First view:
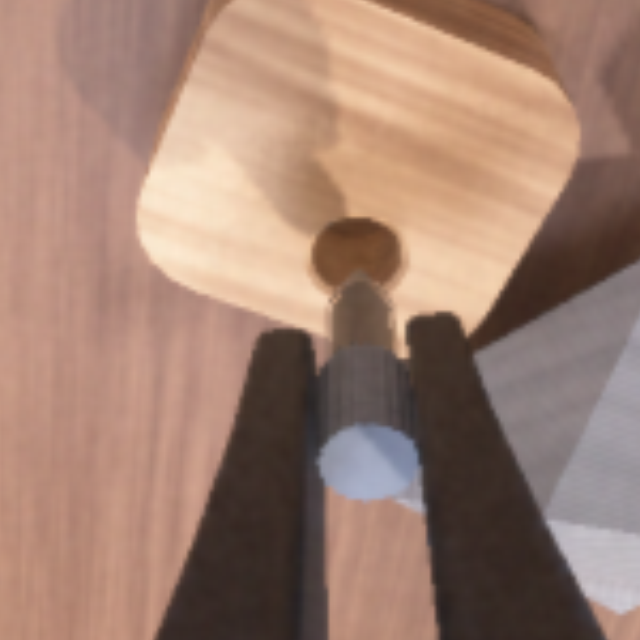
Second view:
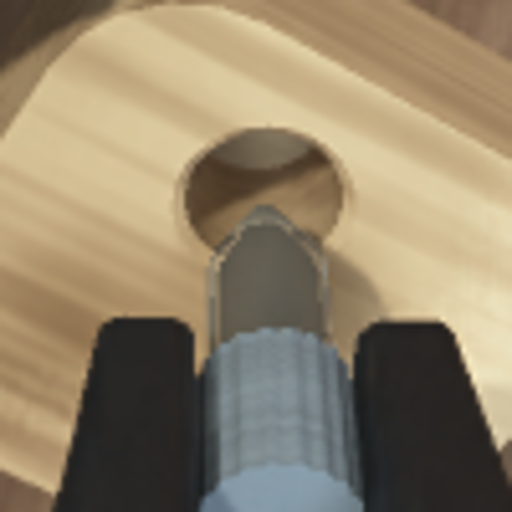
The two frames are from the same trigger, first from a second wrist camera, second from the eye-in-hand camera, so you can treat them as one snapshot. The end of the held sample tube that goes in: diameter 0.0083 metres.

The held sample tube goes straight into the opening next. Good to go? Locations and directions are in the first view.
Yes. It's lined up and straight, so slide it straight in.

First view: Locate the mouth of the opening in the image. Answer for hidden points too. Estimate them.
(356, 259)

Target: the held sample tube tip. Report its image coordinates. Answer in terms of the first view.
(358, 276)

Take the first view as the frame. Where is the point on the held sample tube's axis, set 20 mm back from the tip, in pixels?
(364, 374)

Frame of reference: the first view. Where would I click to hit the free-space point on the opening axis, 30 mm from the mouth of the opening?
(364, 410)

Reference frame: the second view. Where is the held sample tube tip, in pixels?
(264, 215)

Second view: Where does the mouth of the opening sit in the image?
(264, 206)

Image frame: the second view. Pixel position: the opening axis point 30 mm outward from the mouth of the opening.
(277, 464)

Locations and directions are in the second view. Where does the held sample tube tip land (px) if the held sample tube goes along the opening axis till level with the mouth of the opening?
(263, 196)

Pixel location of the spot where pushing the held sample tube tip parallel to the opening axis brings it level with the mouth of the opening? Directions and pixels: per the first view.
(358, 265)

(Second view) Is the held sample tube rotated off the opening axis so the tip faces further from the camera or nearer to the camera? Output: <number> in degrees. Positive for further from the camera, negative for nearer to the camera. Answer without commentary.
0
